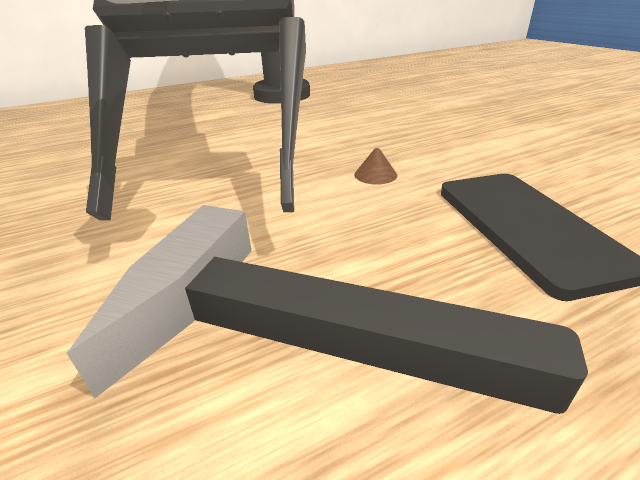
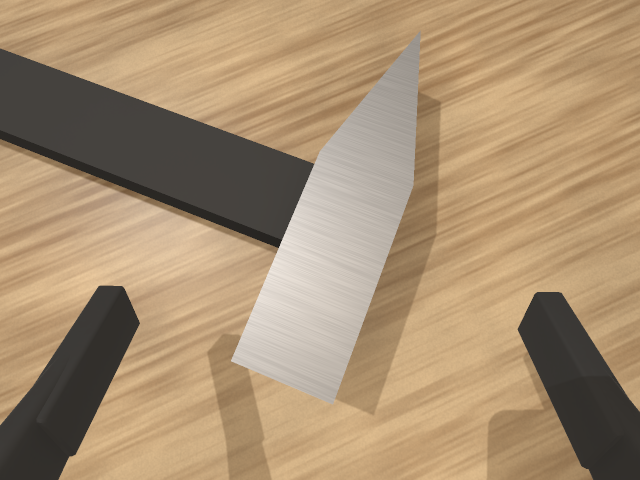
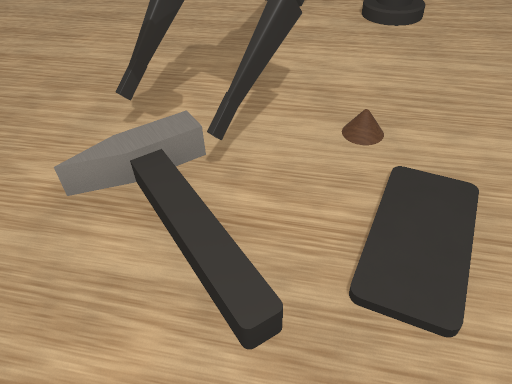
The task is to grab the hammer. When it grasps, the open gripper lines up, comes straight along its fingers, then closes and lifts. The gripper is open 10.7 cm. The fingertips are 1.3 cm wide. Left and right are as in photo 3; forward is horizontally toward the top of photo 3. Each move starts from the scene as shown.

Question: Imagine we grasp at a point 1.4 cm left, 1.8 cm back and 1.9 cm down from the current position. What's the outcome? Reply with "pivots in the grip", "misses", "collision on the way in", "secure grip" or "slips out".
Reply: pivots in the grip

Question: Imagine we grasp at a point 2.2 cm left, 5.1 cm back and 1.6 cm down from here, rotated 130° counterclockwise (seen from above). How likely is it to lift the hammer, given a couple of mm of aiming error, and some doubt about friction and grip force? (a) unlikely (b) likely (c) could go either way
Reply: c

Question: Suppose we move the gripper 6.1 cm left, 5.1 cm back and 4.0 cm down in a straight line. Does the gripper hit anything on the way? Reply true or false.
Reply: true

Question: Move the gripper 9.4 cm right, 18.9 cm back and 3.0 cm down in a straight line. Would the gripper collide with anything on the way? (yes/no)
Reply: yes
